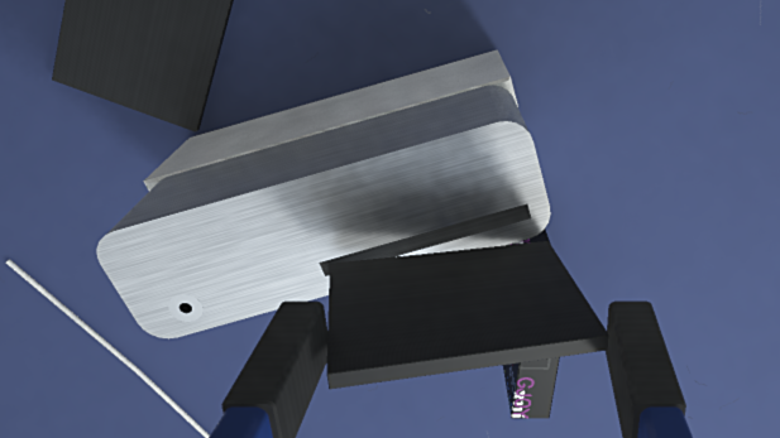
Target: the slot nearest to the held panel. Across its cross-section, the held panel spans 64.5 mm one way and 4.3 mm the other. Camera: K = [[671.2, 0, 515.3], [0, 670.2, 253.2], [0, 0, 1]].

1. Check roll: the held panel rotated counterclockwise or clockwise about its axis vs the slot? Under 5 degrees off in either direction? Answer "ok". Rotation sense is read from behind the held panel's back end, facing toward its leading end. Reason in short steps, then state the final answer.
Across its leading end, its midline runs from (330, 269) to (548, 246)
Matched to the slot, that would run from (337, 293) to (545, 223)
So it's rolled about 14° clockwise
=> clockwise

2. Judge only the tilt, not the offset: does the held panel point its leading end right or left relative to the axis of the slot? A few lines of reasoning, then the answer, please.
Leading end at (442, 258)
50 mm back along its center line: (472, 353)
If it were straight, that would be at (446, 357)
The difference has a component of 25.5 px right
At about 4.36 px/mm, that's 25.5 / 4.36 = 5.8 mm
Its back end leans asin(5.8 / 50) = 7° that way, so its leading end points left
=> left

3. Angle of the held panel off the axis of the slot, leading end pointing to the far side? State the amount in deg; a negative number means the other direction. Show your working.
Leading end at (442, 258)
50 mm back along its center line: (472, 353)
If it were straight, that would be at (446, 357)
The difference has a component of 2.3 px to the near side
At about 3.58 px/mm, that's 2.3 / 3.58 = 0.6 mm
Its back end leans asin(0.6 / 50) = 1° that way, so its leading end points to the far side
=> +1

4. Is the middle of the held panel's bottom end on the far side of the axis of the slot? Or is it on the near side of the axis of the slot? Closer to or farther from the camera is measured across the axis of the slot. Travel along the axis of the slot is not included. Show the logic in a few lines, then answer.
Leading end at (442, 258), slot at (425, 240)
Gap along the axis ≈ 6.5 mm
Pushed straight in, it lands at (442, 248)
Its miss has a component of 8.0 px to the far side
Scale that way ≈ 2.96 px/mm
Offset = 8.0 / 2.96 = 2.7 mm
=> far side

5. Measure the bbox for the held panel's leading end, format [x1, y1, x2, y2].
[329, 240, 548, 276]

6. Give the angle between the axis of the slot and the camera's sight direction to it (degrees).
26 degrees

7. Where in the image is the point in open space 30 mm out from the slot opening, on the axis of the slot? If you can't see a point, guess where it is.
(424, 290)
